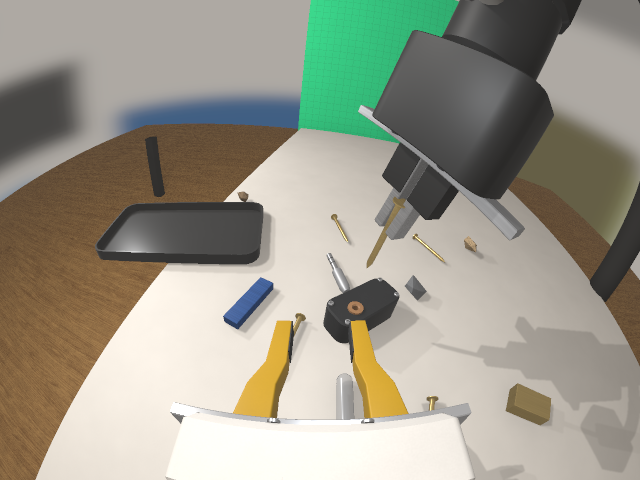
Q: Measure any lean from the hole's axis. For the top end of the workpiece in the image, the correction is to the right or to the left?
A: left
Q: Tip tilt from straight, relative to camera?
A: 8° away from the camera.
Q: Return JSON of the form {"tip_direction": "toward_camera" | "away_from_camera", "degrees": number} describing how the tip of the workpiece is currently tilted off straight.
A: {"tip_direction": "away_from_camera", "degrees": 8}
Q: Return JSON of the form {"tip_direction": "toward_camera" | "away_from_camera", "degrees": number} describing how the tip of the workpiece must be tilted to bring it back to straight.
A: {"tip_direction": "toward_camera", "degrees": 8}
